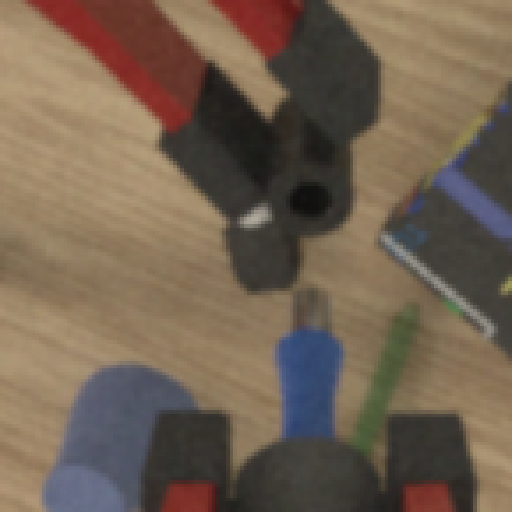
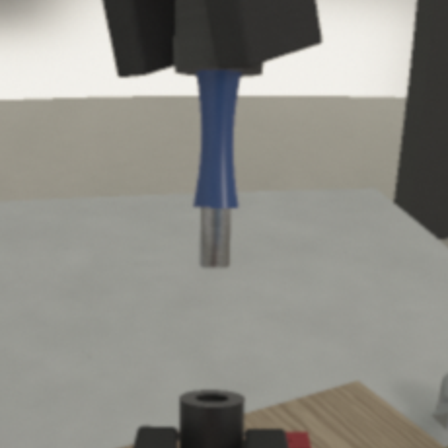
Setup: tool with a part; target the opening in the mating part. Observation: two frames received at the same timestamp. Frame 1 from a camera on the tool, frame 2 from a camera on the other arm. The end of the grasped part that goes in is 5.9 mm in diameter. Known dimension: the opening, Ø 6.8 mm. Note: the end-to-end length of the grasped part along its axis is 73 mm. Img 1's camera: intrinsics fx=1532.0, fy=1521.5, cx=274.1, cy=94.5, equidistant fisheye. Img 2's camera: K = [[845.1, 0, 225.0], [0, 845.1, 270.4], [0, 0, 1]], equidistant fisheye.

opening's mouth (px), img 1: (310, 201)
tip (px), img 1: (309, 303)
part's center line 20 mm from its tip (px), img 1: (309, 395)
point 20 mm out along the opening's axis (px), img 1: (309, 276)
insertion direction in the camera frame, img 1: [0.02, -0.46, 0.89]
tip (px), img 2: (214, 266)
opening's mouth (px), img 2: (212, 398)
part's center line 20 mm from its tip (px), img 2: (216, 164)
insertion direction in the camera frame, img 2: [-0.02, 0.99, 0.12]
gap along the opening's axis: 27 mm
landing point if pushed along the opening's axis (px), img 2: (212, 398)
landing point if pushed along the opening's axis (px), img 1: (310, 201)
